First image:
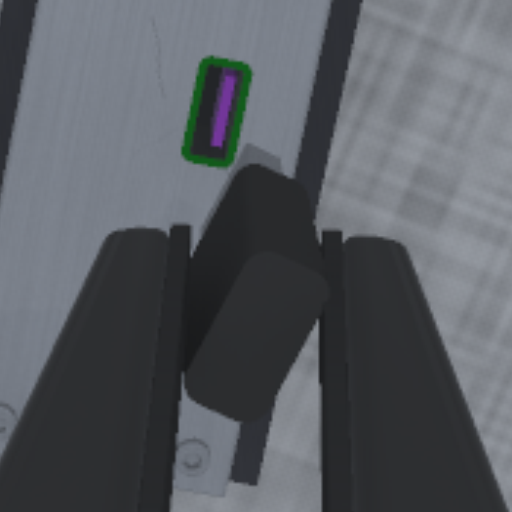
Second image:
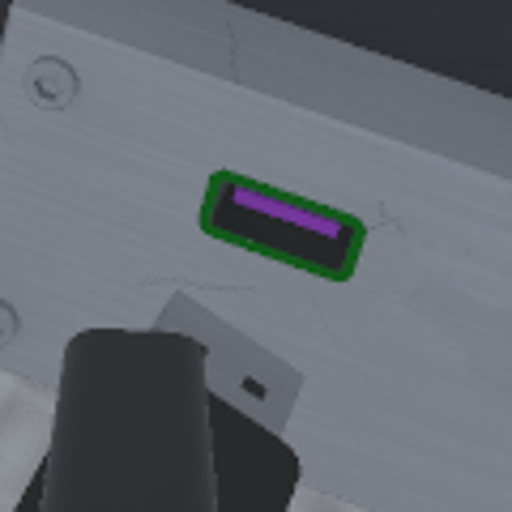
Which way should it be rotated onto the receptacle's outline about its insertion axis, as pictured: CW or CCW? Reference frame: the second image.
CCW
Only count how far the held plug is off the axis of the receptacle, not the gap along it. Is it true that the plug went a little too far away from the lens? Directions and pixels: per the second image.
No
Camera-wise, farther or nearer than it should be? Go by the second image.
Nearer
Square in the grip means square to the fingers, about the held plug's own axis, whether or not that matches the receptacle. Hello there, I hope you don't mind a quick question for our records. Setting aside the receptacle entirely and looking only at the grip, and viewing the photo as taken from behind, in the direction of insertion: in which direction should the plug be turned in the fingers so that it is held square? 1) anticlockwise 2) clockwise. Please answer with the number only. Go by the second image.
1
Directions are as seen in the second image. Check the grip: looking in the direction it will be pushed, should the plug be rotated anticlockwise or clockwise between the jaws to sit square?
It should be rotated anticlockwise between the jaws.
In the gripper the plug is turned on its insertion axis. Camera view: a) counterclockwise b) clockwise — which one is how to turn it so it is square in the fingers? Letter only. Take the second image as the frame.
a
